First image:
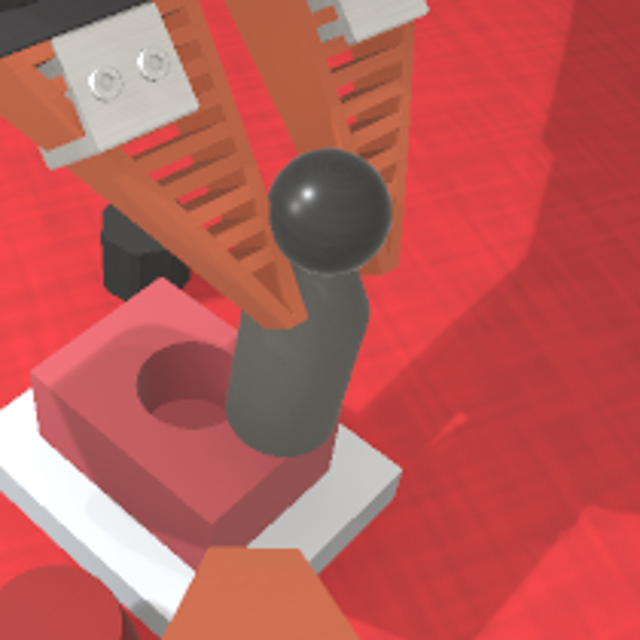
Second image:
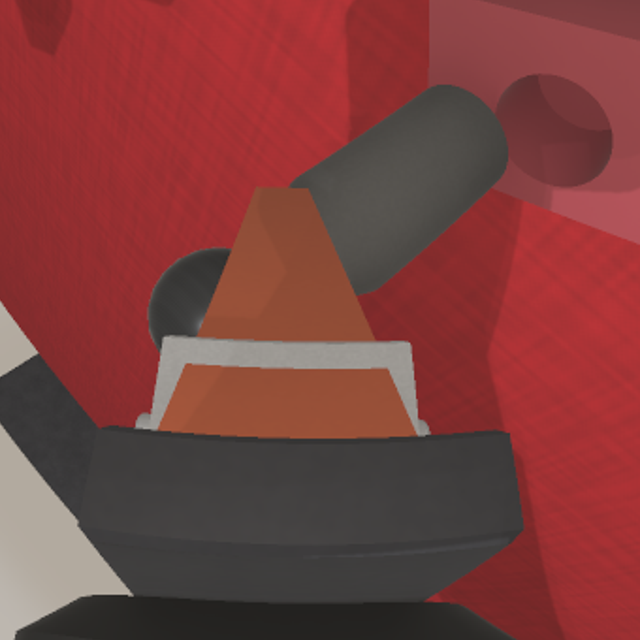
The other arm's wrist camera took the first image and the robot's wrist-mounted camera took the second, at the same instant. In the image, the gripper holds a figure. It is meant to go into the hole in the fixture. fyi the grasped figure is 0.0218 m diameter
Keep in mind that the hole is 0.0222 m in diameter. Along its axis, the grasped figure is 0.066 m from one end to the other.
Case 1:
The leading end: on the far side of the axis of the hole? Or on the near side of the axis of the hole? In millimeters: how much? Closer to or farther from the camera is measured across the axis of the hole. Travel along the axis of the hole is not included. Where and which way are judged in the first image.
Near side, 6 mm
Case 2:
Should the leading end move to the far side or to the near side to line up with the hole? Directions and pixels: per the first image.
Far side
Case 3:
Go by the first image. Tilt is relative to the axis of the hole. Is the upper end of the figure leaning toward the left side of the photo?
No
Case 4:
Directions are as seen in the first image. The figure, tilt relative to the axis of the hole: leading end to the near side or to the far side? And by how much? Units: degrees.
Far side, 4 degrees
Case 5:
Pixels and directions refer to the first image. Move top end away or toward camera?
away
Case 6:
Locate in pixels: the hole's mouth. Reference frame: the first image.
(192, 384)
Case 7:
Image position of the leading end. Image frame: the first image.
(280, 410)
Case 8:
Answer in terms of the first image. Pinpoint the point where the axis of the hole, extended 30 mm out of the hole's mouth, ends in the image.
(195, 278)
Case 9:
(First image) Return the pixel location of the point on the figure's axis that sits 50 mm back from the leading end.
(322, 238)
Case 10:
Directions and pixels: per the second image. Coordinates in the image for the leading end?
(459, 137)
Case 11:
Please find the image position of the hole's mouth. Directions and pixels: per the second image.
(552, 132)
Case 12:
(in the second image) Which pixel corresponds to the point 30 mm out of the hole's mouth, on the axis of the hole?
(465, 243)
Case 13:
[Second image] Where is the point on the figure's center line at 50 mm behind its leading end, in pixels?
(251, 293)
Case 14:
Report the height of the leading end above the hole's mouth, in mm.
1 mm
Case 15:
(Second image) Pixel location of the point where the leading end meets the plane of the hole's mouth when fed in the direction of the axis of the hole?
(462, 134)
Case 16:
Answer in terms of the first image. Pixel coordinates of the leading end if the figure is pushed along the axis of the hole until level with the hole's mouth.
(280, 413)
